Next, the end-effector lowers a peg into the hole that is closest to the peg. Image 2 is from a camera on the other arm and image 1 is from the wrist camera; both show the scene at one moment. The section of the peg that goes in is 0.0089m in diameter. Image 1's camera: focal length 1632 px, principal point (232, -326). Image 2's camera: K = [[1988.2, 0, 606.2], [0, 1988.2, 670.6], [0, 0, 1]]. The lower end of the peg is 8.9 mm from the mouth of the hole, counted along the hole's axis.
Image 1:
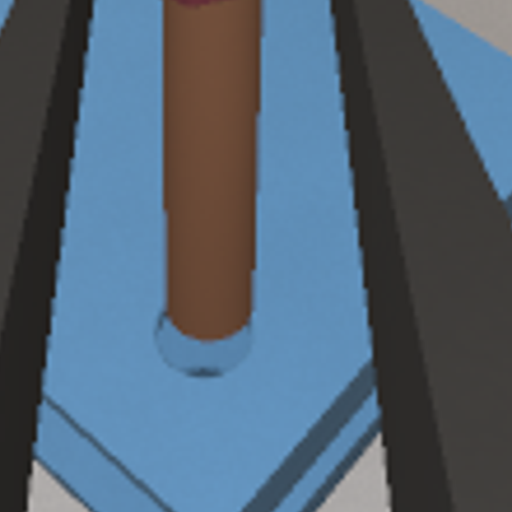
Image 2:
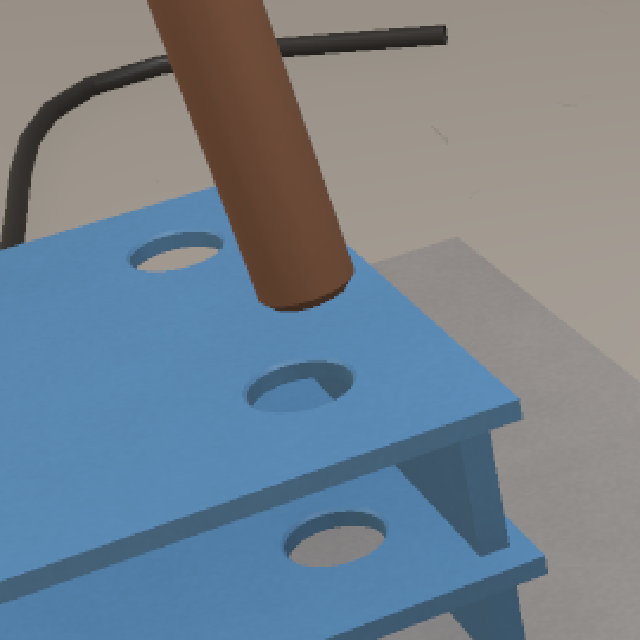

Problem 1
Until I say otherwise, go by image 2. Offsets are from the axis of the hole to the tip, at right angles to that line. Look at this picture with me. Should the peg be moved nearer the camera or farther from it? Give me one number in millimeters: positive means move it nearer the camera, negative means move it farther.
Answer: -1.2 mm
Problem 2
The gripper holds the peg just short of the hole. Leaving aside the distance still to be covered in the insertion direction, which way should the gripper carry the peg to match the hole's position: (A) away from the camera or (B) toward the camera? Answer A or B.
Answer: A
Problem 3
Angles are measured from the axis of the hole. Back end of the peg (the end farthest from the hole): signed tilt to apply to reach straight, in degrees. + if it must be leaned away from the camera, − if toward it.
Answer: -5°
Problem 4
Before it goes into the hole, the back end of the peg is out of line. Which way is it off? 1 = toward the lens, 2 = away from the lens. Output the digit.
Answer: 2
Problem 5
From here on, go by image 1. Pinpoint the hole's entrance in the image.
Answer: (204, 330)
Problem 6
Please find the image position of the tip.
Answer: (209, 310)
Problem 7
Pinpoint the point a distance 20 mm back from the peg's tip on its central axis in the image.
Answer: (210, 168)
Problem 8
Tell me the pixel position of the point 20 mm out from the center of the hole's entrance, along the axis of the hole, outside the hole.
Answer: (204, 220)
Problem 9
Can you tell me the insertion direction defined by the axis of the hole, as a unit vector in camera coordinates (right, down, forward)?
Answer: [-0.01, 0.78, 0.62]
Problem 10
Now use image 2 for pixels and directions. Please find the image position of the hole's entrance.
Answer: (299, 384)
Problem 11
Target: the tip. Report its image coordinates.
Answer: (310, 294)
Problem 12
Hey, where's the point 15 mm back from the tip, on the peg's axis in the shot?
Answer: (251, 131)
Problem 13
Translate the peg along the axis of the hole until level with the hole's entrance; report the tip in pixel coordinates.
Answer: (330, 384)
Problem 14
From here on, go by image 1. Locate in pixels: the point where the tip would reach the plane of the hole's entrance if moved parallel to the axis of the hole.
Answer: (209, 357)
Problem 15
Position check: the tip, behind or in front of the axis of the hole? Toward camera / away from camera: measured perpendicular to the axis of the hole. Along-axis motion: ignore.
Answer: in front
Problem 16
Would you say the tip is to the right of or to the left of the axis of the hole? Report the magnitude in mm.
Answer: 0.5 mm right
